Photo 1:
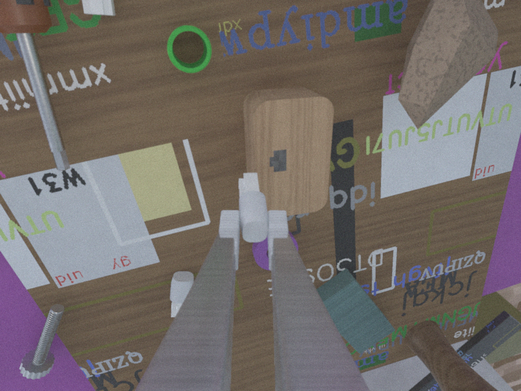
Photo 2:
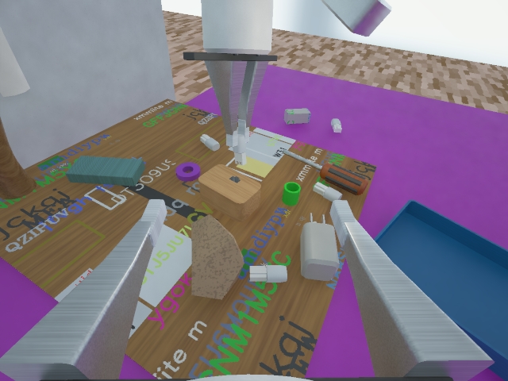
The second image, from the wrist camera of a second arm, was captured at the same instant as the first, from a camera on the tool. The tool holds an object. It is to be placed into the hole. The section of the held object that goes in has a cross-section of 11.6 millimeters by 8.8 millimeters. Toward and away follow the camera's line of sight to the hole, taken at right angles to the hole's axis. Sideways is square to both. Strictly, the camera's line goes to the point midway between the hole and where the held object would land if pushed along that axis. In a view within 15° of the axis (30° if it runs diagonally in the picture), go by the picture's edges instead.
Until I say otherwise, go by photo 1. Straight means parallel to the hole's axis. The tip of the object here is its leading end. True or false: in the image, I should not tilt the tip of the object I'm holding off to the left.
False
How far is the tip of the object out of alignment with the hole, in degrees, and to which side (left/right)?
13 degrees, right
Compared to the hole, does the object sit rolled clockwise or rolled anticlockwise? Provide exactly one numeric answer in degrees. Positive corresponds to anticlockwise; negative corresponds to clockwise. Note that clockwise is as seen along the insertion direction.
-2
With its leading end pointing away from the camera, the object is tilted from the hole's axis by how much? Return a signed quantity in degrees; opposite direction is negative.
-10
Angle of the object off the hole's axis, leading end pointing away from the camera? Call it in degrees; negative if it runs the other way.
-10
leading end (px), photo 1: [249, 181]
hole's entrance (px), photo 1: [280, 160]
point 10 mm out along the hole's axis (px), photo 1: [285, 168]
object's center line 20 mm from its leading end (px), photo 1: [252, 209]
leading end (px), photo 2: [241, 163]
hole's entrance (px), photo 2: [234, 179]
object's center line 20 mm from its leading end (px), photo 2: [239, 147]
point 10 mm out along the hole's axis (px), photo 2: [234, 172]
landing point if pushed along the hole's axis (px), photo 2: [240, 170]
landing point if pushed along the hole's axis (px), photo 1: [246, 174]
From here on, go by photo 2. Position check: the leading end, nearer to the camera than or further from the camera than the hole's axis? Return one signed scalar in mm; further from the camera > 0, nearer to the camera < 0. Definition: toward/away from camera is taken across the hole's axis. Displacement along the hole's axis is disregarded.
17.6
